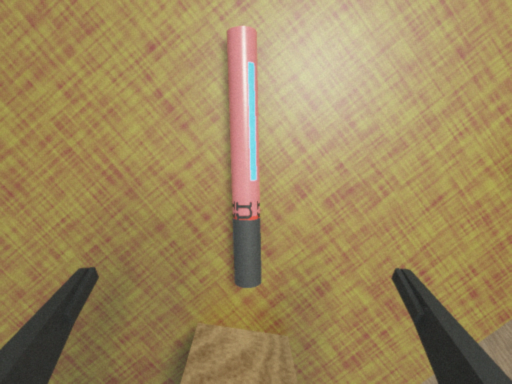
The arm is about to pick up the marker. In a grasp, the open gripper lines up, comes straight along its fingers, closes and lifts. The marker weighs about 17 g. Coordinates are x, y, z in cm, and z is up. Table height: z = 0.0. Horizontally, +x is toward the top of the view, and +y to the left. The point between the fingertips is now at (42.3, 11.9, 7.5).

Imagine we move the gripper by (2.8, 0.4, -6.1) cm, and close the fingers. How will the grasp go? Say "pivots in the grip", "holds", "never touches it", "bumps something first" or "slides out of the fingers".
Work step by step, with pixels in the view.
Open fingertips: (143, 175) and (336, 177)
Their height above the table: 1.5 cm
Way in: clear.
The fingers overlap it by 0.3 cm from their tips.
They meet a corner or a slope.
That's too steep for friction to hold.
Answer: slides out of the fingers
